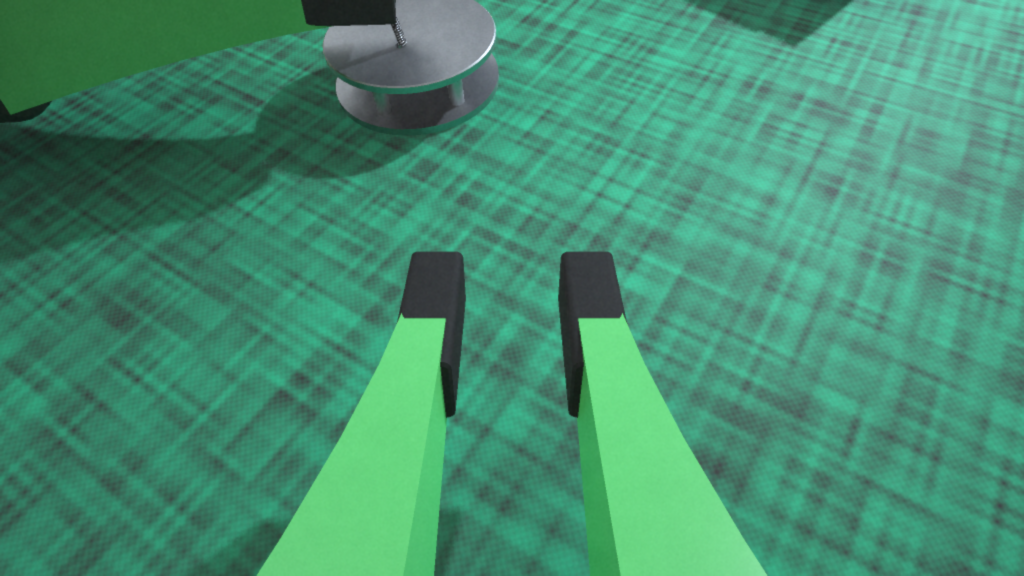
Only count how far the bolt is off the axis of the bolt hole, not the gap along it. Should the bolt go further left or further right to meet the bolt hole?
left
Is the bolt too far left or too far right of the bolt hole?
right
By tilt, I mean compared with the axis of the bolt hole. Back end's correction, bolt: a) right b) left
a
